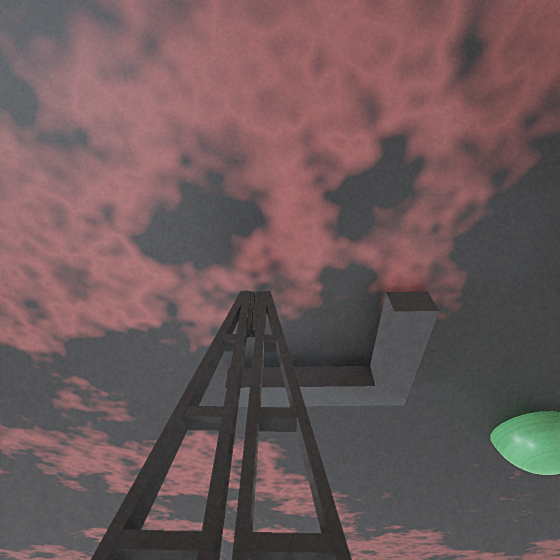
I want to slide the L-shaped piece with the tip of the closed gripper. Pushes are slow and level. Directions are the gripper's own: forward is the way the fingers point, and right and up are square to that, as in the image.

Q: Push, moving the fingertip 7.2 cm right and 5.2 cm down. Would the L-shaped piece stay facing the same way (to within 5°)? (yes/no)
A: no

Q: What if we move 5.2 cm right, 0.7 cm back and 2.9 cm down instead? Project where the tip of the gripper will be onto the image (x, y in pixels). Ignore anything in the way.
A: (374, 357)

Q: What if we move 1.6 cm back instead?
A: (252, 322)
